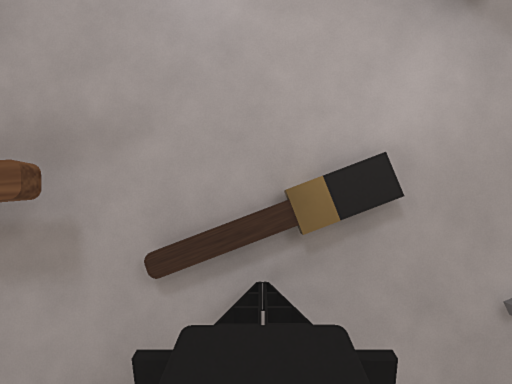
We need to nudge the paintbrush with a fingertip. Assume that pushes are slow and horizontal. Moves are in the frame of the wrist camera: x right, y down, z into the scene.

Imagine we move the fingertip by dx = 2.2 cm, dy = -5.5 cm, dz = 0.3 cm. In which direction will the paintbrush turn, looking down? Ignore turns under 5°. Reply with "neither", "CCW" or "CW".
neither
